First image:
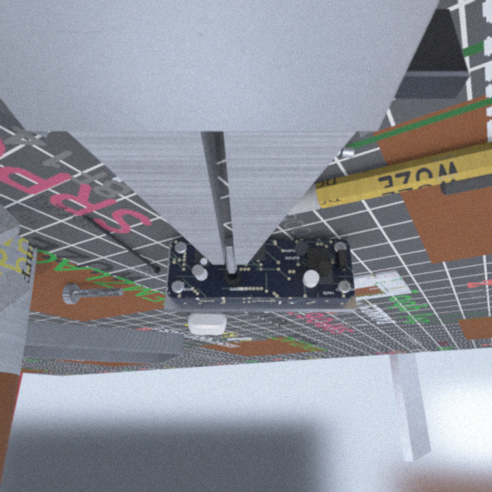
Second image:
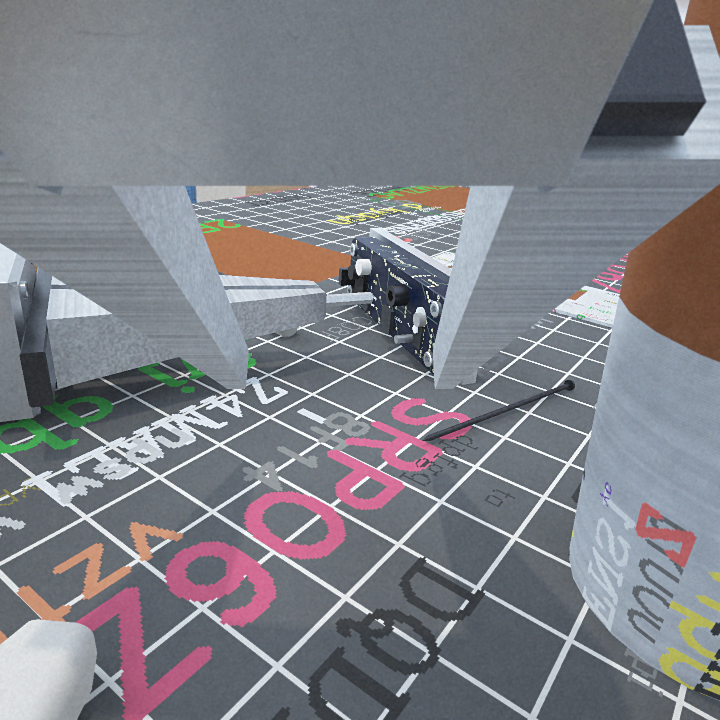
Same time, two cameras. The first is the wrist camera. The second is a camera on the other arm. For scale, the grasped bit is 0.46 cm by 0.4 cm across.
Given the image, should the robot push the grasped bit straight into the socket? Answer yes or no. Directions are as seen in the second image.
Yes. It's lined up and straight, so push it straight in.
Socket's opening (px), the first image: [232, 275]
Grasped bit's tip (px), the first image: [231, 269]
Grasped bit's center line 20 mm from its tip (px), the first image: [230, 252]
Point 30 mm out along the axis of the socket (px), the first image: [230, 251]
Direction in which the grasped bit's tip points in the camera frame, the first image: [0.00, 0.39, 0.92]
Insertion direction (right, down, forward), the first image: [0.00, 0.39, 0.92]
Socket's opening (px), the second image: [390, 296]
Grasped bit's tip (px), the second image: [371, 297]
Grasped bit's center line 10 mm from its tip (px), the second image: [348, 299]
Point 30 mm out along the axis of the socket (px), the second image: [320, 301]
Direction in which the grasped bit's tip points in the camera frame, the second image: [0.92, -0.11, 0.38]
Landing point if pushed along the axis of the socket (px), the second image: [390, 296]
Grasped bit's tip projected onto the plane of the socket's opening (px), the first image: [232, 275]
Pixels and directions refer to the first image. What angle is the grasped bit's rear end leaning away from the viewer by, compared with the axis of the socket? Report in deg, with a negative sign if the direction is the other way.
0
